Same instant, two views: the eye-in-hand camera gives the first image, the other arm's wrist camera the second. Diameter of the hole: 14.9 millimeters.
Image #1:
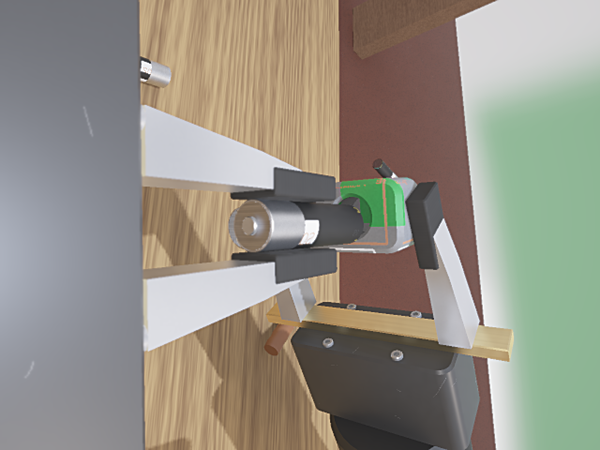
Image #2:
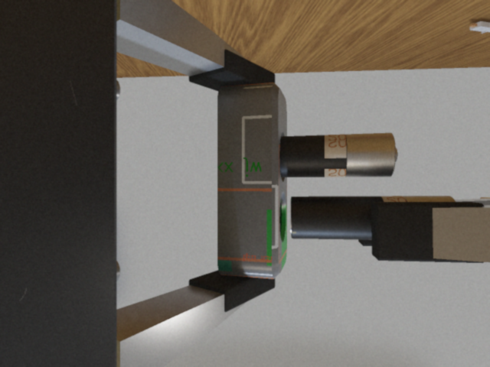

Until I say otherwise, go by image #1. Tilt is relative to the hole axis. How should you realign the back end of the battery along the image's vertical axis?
Tilt it down

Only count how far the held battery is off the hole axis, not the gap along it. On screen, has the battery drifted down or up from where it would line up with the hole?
Down
